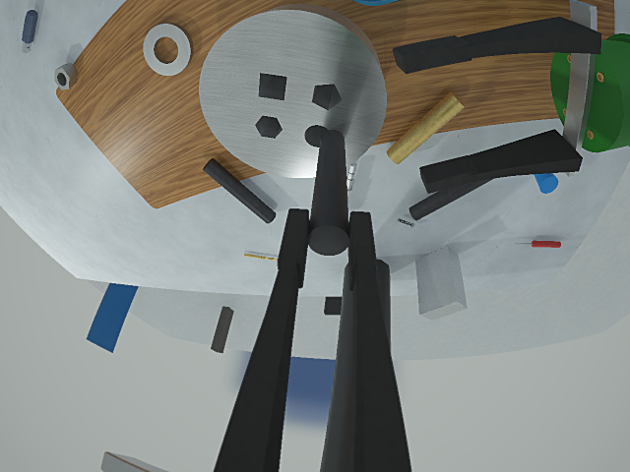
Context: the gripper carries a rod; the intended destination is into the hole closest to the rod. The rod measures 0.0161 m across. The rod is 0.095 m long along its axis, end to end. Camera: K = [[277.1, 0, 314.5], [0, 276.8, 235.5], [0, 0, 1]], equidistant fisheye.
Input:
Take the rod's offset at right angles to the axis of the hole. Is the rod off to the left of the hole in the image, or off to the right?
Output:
It's off to the right.
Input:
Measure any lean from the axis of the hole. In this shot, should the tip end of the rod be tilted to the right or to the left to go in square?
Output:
It should be tilted to the right.
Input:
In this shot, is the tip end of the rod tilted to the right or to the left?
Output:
It's tilted to the left.
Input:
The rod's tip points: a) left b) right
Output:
a
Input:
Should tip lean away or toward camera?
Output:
toward
